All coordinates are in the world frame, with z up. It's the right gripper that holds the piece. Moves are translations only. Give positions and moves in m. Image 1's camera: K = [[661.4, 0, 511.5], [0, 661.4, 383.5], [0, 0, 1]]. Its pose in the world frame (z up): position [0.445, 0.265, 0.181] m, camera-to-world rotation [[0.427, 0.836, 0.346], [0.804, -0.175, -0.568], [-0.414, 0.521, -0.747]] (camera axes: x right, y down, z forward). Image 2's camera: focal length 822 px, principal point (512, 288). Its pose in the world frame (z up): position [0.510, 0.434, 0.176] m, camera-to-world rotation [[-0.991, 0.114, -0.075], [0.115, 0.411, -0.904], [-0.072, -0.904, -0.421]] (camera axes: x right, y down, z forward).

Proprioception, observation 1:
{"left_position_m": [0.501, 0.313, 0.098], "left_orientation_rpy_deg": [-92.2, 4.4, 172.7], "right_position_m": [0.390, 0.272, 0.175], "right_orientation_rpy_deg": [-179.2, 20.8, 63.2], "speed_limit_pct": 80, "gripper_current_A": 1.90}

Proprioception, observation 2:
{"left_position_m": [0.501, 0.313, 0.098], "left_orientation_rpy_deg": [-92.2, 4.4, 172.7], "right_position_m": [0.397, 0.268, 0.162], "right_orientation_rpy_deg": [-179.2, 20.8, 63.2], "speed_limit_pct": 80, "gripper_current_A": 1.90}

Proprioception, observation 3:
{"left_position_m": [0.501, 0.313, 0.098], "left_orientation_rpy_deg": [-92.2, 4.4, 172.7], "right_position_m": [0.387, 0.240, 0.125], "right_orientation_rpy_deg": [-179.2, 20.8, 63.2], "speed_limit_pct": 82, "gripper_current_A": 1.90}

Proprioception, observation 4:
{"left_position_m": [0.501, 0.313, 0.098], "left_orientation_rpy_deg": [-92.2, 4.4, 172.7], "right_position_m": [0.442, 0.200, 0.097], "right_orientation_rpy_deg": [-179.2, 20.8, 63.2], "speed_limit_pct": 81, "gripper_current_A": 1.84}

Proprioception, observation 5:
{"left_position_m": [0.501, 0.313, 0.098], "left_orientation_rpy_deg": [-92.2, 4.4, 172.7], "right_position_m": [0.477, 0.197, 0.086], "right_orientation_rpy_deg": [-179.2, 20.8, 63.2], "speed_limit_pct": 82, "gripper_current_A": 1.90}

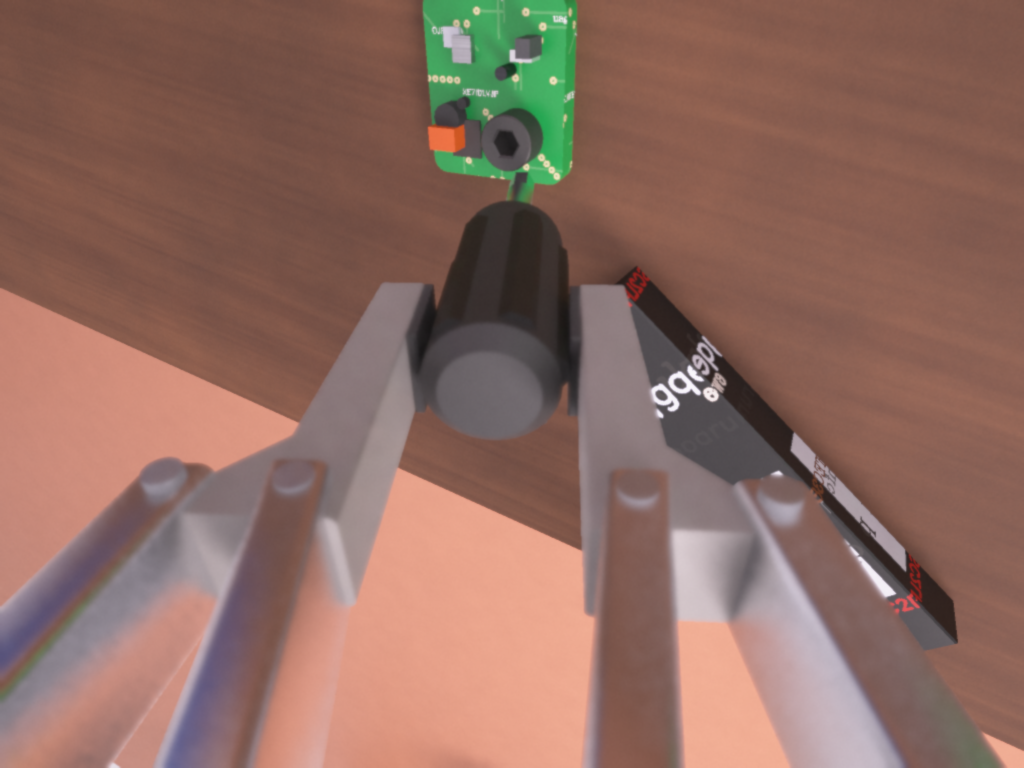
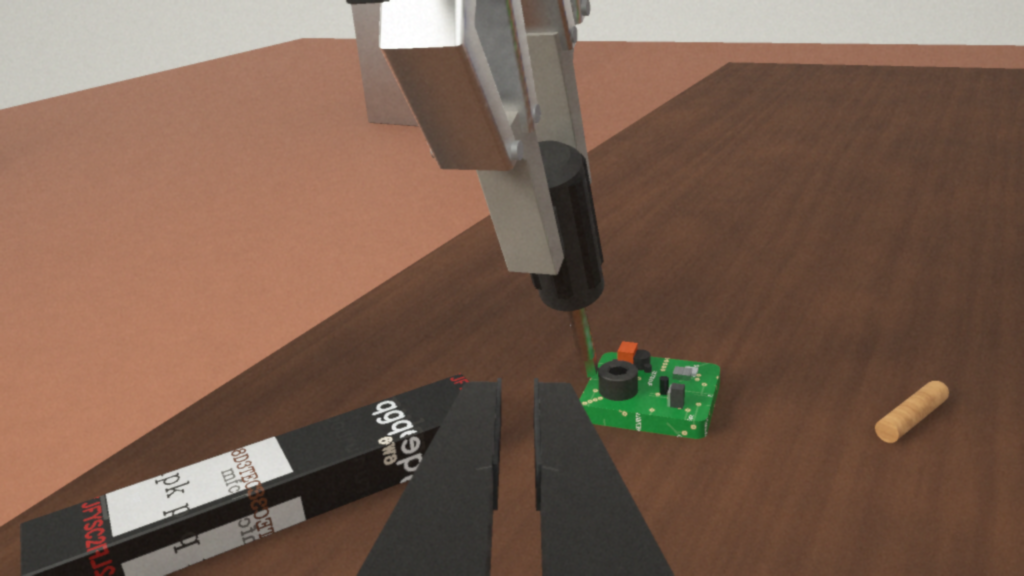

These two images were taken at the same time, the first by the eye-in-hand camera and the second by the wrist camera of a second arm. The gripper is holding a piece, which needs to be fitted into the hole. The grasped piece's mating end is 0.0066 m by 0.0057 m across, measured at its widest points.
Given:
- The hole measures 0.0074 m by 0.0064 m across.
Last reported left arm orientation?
[-92.2, 4.4, 172.7]
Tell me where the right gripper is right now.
[0.477, 0.197, 0.086]
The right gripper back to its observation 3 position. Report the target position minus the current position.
[-0.090, 0.043, 0.039]
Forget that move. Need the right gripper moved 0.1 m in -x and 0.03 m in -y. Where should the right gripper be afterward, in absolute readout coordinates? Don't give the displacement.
[0.377, 0.167, 0.086]
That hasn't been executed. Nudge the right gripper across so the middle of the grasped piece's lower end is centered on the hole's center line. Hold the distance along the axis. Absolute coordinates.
[0.466, 0.196, 0.086]
